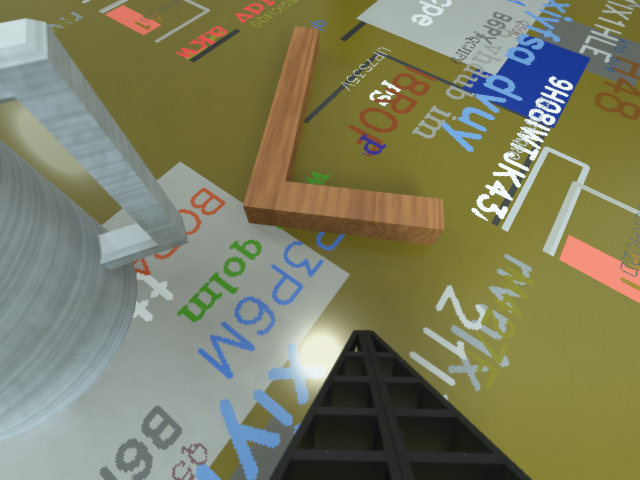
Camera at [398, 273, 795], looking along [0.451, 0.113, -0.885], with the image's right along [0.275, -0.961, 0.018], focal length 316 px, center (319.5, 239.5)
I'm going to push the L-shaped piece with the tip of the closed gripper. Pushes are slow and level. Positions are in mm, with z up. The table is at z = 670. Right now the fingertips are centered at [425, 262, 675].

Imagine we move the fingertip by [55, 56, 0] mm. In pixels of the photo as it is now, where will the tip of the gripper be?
[272, 186]

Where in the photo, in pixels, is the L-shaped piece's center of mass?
[310, 142]

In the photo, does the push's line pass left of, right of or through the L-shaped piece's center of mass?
Left of it

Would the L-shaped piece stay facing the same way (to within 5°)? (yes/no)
no

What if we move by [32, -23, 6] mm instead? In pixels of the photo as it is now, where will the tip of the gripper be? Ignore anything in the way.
[439, 269]
